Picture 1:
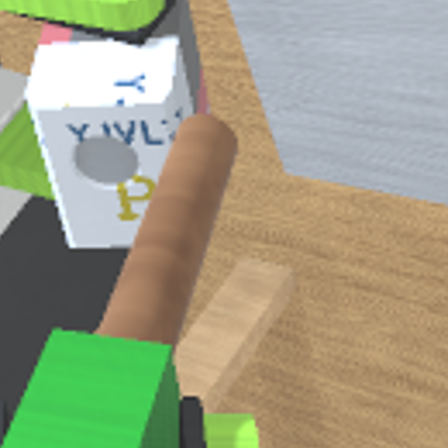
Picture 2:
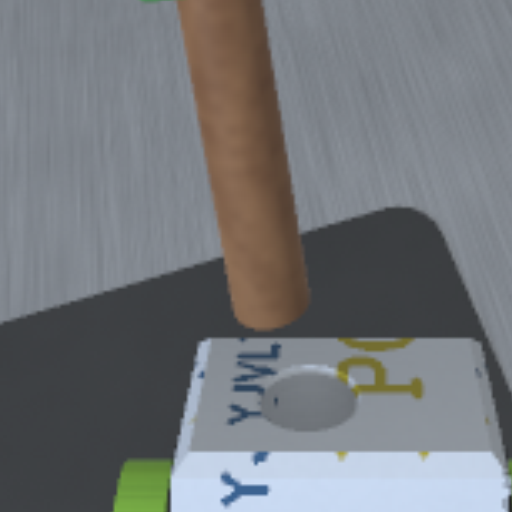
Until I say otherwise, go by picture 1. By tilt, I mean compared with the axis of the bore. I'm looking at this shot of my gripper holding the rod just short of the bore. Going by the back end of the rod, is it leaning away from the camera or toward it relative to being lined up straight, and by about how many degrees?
Toward the camera, 5°
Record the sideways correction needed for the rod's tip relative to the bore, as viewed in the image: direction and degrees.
Left, 11°
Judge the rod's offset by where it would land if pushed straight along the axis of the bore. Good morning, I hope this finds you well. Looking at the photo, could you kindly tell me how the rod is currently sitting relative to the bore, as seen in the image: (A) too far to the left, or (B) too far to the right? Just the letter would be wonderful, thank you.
B
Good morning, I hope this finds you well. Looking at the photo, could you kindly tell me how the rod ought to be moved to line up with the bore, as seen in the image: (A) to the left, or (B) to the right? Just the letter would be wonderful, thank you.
A
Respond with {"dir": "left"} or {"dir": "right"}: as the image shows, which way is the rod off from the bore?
{"dir": "right"}
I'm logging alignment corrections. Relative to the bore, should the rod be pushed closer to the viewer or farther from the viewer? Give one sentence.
It should be pushed farther from the viewer.
